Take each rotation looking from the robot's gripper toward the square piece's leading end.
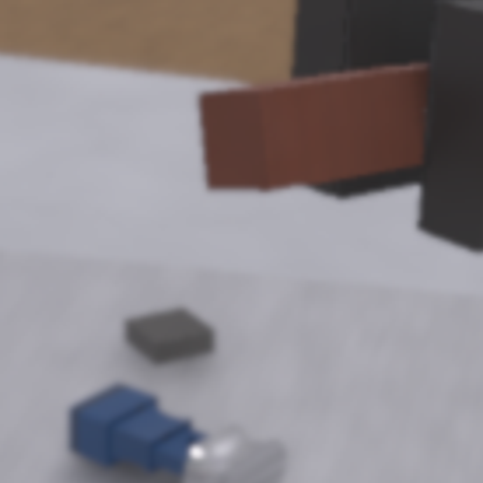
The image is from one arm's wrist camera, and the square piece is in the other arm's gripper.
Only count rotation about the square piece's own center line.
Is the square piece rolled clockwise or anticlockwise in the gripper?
Clockwise

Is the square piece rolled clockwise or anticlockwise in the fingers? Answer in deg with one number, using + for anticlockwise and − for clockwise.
-14
